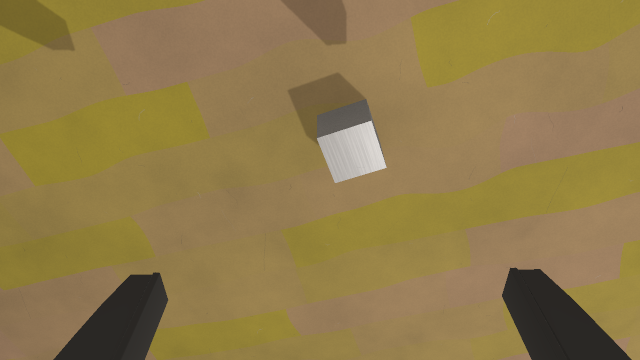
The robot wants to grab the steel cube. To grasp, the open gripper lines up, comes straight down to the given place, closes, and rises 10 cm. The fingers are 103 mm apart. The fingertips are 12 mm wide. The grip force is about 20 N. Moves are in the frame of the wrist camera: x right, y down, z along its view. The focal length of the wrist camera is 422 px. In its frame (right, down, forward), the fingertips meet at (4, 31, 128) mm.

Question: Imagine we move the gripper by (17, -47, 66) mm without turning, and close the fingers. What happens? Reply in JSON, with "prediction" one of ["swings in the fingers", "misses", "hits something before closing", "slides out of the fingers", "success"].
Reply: {"prediction": "success"}

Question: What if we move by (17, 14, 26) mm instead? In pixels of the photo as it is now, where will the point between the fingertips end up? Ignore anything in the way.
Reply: (379, 303)

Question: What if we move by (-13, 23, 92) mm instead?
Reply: (302, 283)
